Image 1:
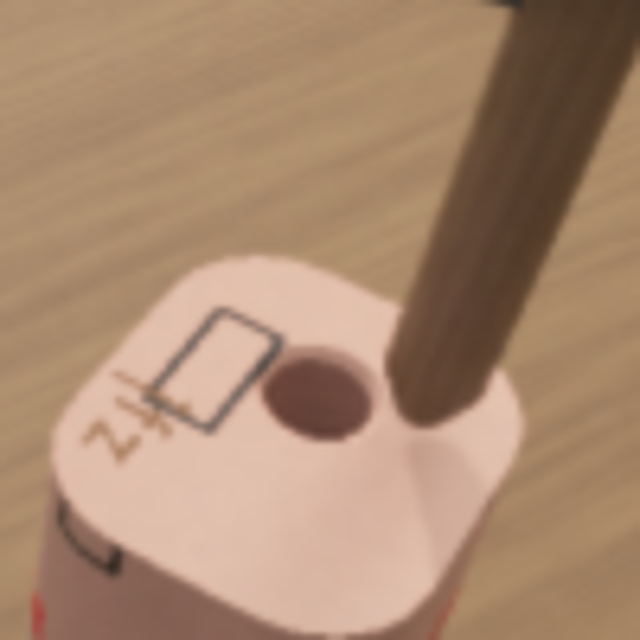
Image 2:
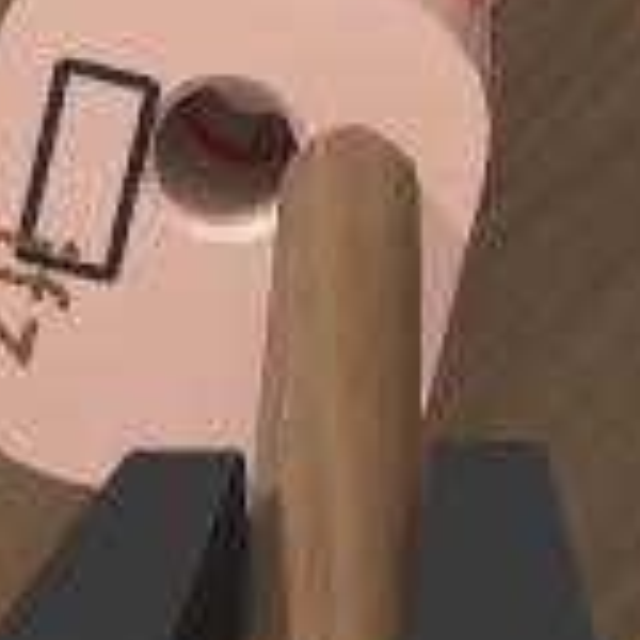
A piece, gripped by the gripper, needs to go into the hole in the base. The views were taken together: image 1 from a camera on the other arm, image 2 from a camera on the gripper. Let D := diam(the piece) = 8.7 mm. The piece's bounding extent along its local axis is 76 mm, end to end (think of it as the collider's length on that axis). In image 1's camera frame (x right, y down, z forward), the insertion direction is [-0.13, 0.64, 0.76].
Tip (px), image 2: (352, 158)
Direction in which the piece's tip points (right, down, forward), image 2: [-0.04, -0.38, 0.92]
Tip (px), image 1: (421, 405)
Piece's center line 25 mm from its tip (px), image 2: (343, 345)
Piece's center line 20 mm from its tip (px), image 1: (483, 256)
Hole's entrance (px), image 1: (320, 392)
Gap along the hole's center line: 1.5 mm
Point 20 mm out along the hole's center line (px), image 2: (191, 249)
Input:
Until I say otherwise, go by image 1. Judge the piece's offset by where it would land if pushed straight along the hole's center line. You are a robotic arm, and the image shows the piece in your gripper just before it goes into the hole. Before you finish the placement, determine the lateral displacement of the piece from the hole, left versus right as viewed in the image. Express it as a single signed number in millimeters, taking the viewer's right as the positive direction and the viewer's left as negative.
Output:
+8.2 mm
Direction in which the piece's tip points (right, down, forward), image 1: [-0.11, 0.50, 0.86]
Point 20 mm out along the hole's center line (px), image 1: (371, 210)
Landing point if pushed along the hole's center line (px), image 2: (353, 153)
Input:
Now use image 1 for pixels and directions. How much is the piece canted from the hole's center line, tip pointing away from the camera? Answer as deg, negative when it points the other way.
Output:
9.5
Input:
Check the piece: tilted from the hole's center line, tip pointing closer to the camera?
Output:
No
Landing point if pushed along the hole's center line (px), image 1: (417, 417)
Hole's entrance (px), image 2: (224, 159)
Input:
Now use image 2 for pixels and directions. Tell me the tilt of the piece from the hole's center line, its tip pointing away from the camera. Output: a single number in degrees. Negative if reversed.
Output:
-8.6
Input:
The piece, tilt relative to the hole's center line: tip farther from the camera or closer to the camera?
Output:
Closer
